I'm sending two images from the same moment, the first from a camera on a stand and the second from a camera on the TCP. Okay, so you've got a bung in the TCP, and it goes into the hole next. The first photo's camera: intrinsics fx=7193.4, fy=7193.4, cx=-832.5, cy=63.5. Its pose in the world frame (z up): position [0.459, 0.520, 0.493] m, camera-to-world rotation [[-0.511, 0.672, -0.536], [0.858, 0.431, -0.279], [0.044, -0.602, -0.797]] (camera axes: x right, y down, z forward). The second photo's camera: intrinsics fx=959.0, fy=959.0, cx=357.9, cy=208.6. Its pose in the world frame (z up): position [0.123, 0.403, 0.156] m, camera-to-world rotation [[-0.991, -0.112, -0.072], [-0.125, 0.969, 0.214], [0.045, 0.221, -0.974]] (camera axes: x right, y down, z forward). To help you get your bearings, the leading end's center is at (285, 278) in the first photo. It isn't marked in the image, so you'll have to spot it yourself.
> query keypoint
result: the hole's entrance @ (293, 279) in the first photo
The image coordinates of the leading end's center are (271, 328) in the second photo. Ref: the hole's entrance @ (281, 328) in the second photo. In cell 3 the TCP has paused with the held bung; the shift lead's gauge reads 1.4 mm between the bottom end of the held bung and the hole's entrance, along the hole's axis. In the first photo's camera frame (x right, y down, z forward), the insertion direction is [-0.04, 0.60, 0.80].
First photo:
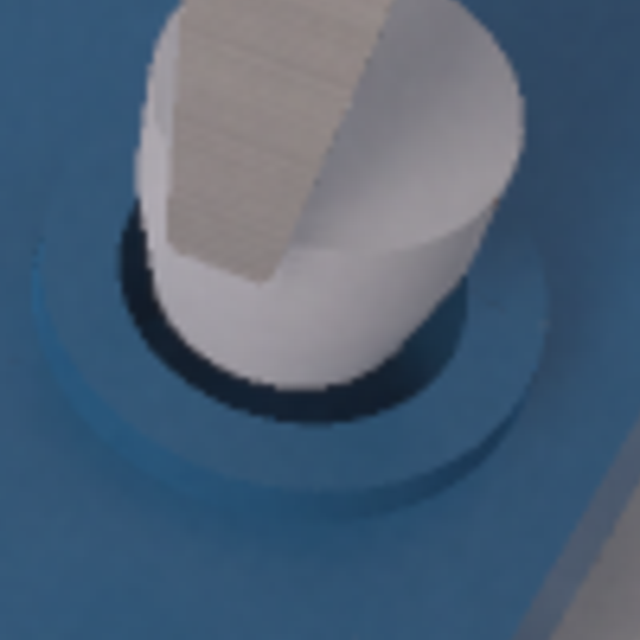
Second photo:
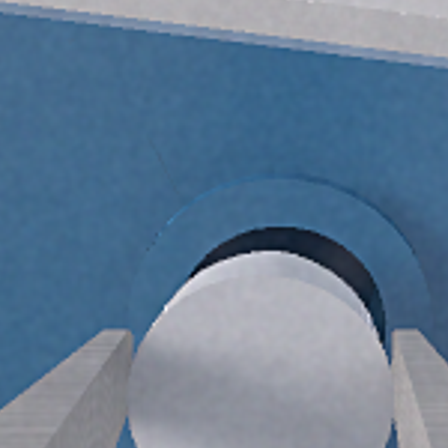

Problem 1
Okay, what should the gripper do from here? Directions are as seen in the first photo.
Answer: Move the bung 0.6 mm right and 1.2 mm away from the camera. Then guide it straight in.
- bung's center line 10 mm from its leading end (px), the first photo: (306, 202)
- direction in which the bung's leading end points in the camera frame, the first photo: [-0.04, 0.60, 0.80]
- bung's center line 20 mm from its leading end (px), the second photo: (263, 391)
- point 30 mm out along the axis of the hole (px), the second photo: (271, 430)
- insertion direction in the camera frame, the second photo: [-0.05, -0.22, 0.97]
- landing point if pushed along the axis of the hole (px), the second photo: (271, 324)
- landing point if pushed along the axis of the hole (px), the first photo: (282, 288)

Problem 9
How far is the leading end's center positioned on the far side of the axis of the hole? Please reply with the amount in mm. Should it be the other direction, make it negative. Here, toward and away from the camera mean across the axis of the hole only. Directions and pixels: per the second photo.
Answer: -0.4
